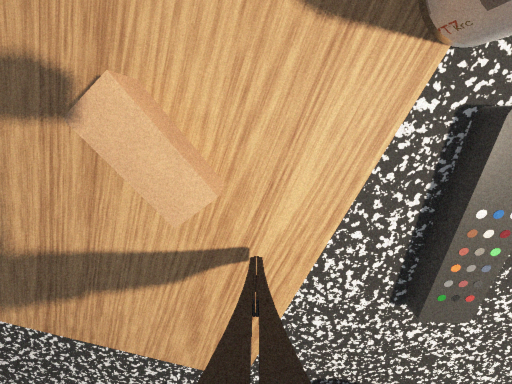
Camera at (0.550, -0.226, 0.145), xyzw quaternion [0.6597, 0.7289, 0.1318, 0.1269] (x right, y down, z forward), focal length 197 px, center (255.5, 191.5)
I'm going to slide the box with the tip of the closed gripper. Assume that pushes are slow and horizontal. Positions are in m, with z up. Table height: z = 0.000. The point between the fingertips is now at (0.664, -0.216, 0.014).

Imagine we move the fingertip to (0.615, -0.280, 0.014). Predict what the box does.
It slides, and turns clockwise by about 10° (seen from above).

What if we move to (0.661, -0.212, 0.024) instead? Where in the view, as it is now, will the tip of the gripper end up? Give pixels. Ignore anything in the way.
(261, 270)

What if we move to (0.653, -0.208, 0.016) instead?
(267, 255)
